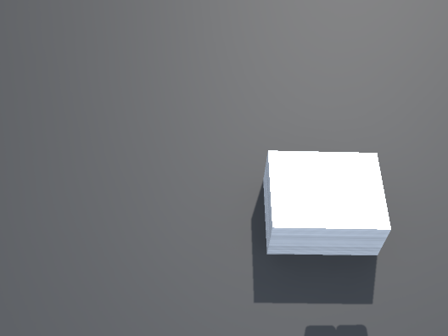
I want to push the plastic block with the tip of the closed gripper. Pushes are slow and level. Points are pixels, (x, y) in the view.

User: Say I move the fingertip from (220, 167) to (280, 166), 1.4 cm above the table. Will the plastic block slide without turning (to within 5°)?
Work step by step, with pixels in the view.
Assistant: In the view, it goes mostly right.
The center of mass is at (322, 202).
The push's line passes above the center of mass.
Pushing right, above the center of mass, turns it clockwise.
Answer: No.
